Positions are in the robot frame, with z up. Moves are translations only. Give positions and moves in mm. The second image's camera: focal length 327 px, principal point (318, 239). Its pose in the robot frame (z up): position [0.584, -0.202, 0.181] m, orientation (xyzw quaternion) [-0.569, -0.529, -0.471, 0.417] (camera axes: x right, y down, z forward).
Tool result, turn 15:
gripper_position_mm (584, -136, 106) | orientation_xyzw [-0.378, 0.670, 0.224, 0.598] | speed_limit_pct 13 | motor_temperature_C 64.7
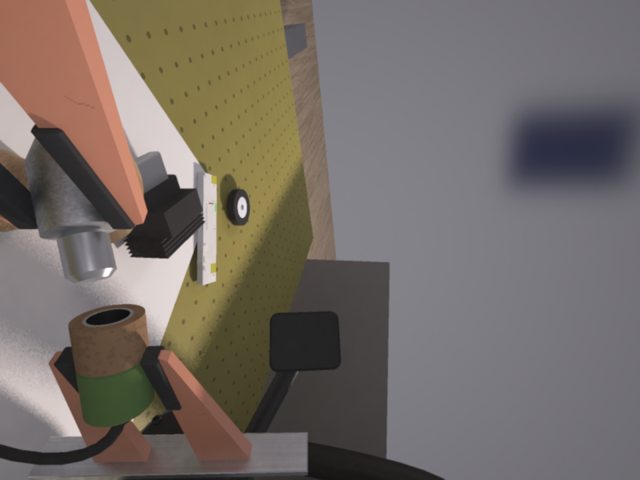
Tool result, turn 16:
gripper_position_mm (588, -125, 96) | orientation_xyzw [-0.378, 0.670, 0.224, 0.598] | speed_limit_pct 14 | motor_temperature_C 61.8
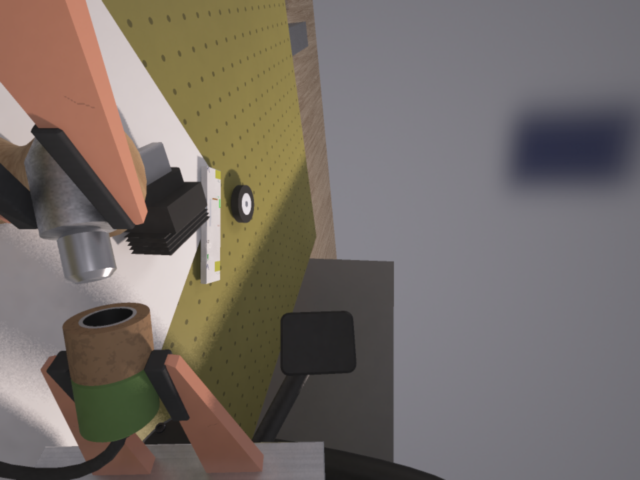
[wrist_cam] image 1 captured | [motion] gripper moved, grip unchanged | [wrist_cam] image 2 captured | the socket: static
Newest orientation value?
[-0.378, 0.670, 0.224, 0.598]
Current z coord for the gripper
96 mm
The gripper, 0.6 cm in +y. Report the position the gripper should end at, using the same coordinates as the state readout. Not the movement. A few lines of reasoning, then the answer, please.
Now at (588, -125, 96)
Move by (0, 6, 0)
x: 588 + 0 = 588
y: -125 + 6 = -119
z: 96 + 0 = 96
So: (588, -119, 96)
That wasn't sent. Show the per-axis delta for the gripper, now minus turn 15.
(4, 11, -10)
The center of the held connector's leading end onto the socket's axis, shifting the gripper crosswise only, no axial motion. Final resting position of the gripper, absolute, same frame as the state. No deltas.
(588, -122, 96)
